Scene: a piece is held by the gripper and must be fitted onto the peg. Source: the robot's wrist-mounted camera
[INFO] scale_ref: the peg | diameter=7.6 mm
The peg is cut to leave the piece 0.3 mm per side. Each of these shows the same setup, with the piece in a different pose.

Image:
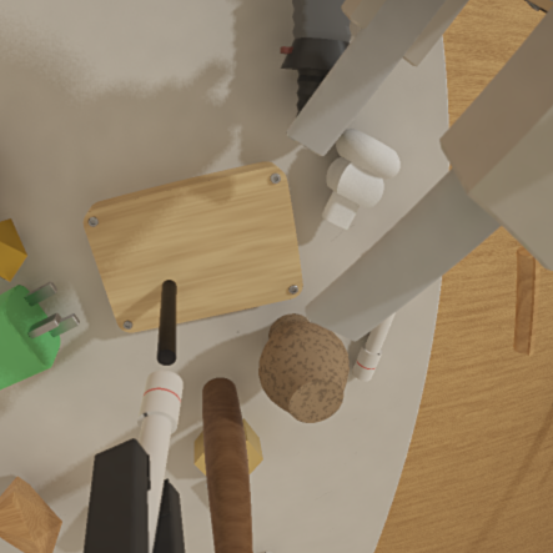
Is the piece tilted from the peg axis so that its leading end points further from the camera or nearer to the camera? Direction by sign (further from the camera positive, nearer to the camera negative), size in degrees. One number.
-7

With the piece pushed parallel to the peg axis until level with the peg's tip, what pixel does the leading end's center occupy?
(165, 361)

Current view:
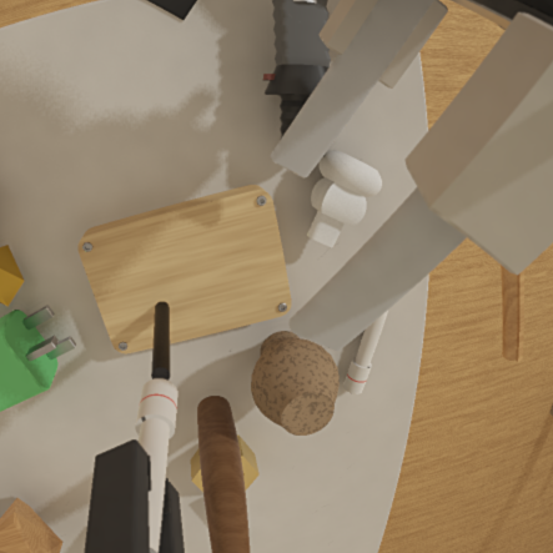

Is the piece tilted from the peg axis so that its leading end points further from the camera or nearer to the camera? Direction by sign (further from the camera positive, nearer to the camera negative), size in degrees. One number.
-3

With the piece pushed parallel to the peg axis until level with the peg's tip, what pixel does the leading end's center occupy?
(160, 370)

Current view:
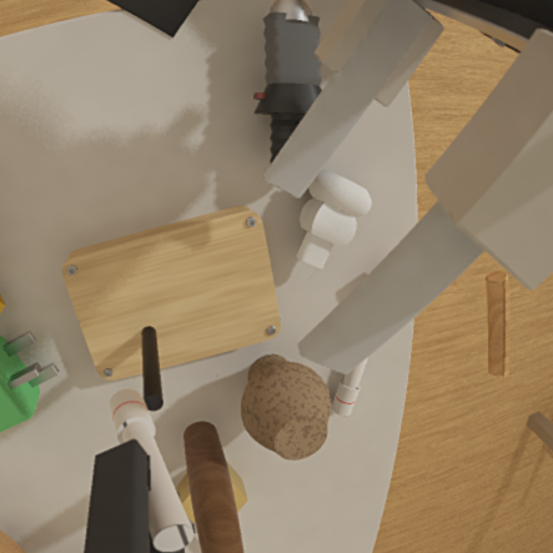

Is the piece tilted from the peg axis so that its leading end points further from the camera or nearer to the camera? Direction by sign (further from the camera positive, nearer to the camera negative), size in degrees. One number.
2

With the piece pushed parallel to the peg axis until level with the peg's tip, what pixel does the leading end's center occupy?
(126, 400)
